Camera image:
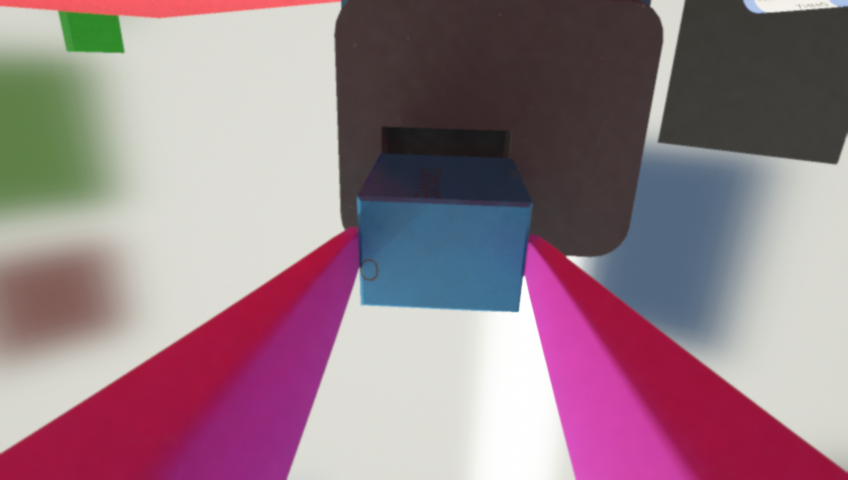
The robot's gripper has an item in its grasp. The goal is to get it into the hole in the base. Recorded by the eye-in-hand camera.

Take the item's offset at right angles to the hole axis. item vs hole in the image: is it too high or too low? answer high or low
low
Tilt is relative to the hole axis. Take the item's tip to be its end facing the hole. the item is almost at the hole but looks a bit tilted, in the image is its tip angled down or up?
its tip is angled up.
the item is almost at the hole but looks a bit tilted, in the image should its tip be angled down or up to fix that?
its tip should be angled down.
